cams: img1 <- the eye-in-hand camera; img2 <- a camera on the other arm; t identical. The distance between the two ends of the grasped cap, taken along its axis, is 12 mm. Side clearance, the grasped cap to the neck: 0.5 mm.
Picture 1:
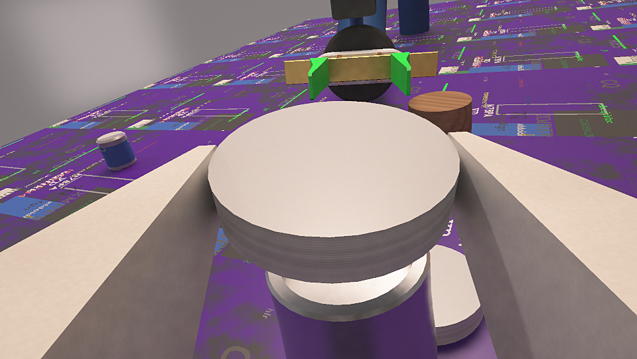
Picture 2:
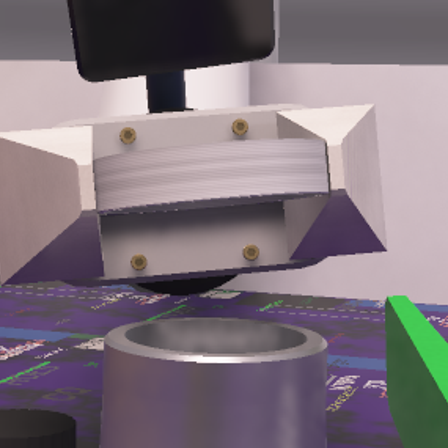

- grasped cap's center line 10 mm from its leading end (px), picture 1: (331, 159)
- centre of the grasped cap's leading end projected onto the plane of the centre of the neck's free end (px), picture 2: (210, 325)
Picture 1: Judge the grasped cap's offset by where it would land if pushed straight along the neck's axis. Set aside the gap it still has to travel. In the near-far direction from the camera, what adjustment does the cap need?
Move it farther from the camera.
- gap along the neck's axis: 29.3 mm
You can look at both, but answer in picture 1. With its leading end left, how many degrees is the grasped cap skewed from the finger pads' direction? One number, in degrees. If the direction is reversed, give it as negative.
0
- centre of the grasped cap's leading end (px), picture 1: (333, 194)
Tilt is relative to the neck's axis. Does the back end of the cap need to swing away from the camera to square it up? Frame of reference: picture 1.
Yes
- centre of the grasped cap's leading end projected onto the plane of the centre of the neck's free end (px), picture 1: (347, 282)
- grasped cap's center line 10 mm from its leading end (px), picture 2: (209, 162)
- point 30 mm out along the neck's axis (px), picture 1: (330, 167)
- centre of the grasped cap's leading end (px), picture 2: (212, 203)
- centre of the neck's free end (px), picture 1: (344, 252)
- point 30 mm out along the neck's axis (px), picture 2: (219, 205)
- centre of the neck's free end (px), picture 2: (216, 335)
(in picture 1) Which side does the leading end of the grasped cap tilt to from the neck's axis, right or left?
left
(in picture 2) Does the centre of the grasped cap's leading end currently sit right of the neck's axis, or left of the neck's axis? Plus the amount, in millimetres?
1.5 mm left
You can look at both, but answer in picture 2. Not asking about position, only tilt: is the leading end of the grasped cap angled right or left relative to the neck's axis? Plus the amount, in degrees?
6° right
